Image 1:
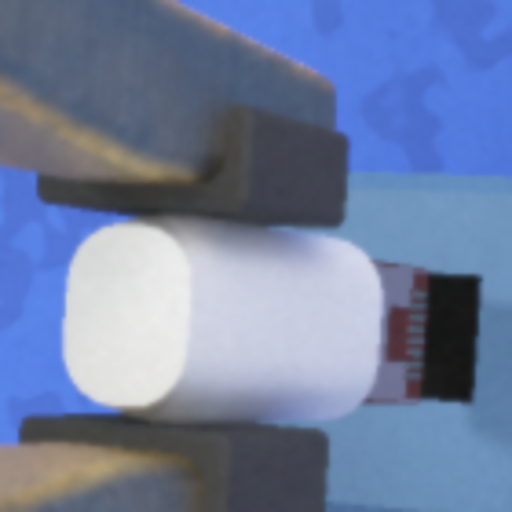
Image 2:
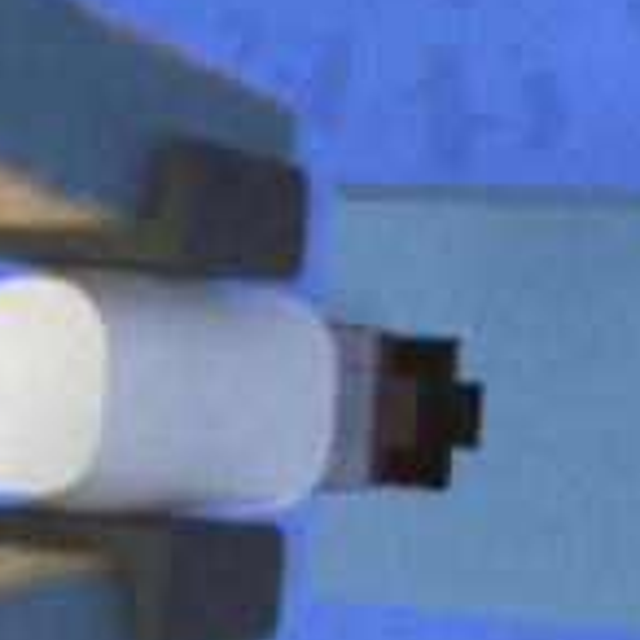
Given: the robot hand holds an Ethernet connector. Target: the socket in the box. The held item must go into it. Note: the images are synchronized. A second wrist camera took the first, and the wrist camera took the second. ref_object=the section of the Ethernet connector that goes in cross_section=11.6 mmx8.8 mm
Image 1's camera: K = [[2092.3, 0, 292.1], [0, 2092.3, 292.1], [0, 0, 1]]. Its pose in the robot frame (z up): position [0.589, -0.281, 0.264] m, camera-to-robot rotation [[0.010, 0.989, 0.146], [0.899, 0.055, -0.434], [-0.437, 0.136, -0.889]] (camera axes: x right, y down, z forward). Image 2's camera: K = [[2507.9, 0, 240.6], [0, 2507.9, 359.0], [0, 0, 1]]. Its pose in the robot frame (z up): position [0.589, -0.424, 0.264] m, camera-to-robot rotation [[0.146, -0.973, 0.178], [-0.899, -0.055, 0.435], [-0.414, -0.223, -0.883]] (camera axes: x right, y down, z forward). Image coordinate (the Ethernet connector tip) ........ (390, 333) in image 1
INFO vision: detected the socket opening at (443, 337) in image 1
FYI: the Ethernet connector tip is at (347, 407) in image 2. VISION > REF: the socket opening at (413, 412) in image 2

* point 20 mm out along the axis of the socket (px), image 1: (355, 331)
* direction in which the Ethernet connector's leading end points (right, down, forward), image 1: [0.43, 0.04, 0.90]
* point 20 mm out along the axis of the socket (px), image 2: (307, 404)
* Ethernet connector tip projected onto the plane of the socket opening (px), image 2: (412, 412)
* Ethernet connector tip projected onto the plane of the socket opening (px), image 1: (444, 337)
